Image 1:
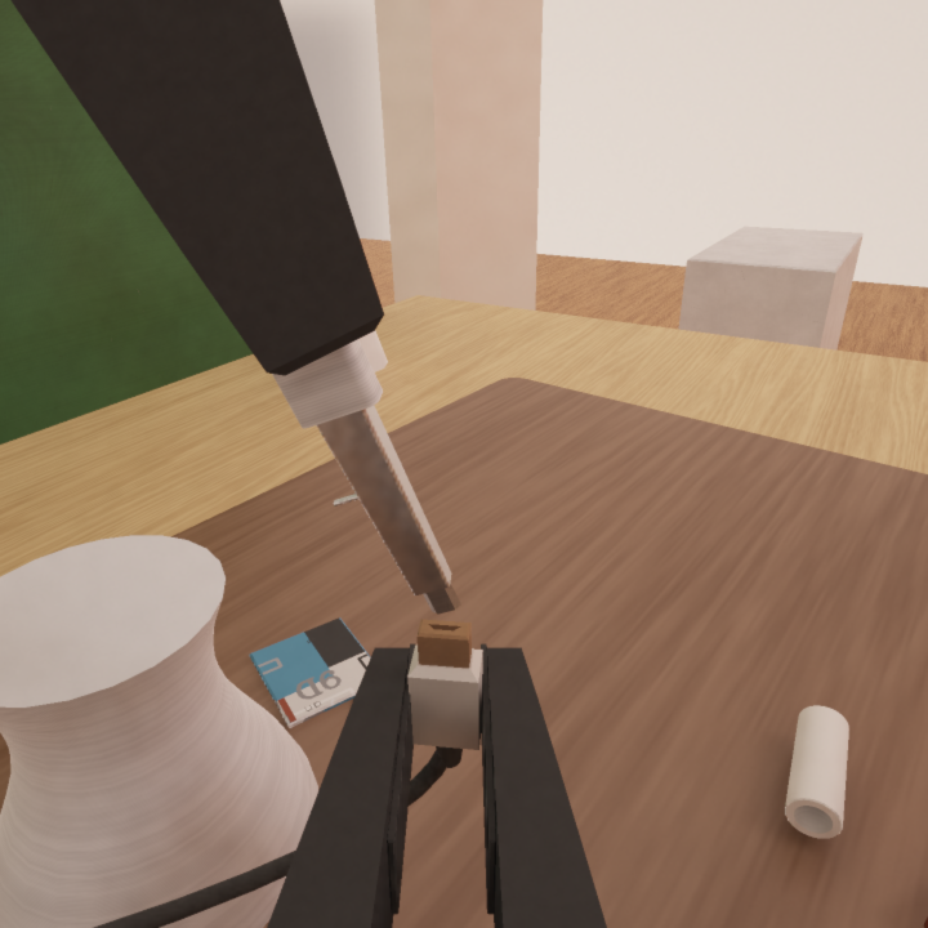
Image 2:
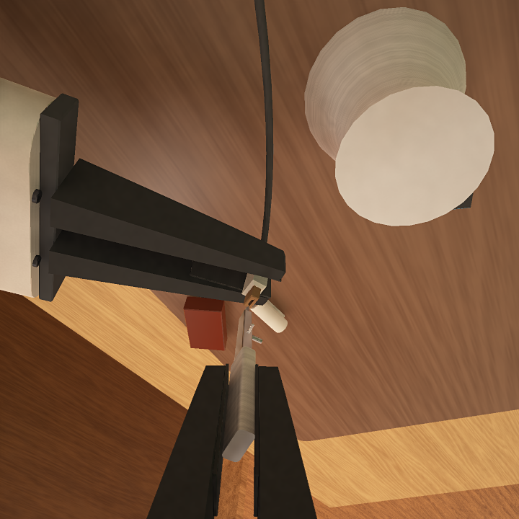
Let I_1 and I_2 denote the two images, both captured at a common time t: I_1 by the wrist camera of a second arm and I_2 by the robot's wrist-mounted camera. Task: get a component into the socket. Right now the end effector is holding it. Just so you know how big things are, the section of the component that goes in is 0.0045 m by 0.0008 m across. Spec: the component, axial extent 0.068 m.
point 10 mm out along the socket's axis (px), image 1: (442, 574)
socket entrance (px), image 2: (250, 302)
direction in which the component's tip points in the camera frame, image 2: [-0.01, -0.37, 0.93]
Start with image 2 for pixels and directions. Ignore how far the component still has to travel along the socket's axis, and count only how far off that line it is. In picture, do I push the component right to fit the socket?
Yes
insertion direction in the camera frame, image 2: [0.16, -0.63, 0.76]
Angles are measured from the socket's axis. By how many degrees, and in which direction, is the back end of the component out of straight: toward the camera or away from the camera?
19.4°, toward the camera
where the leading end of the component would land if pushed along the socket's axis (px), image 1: (447, 633)
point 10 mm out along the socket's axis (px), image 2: (246, 320)
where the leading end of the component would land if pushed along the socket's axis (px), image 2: (247, 302)
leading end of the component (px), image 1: (446, 610)
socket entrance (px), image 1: (444, 627)
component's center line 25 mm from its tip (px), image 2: (243, 344)
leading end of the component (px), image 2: (245, 309)
